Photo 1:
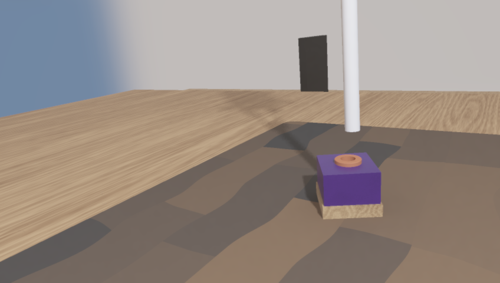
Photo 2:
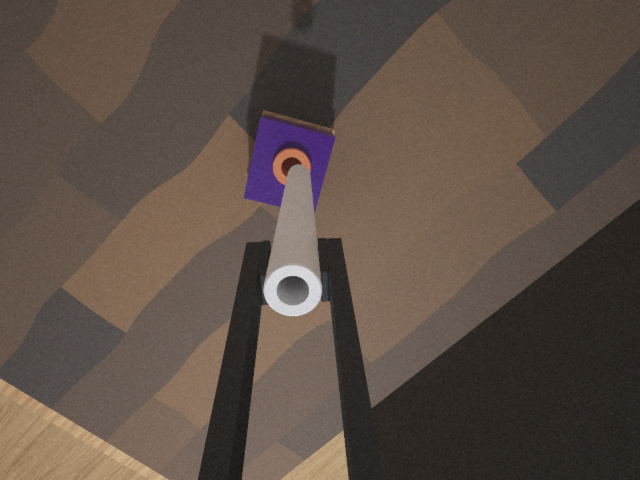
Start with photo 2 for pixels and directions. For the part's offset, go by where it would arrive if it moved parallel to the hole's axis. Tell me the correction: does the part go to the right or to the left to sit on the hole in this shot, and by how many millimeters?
To the left, 4.4 millimeters
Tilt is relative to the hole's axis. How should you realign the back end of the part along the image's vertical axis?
Tilt it down
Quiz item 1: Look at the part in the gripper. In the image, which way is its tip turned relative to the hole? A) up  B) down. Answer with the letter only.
B
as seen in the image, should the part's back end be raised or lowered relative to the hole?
it should be lowered.
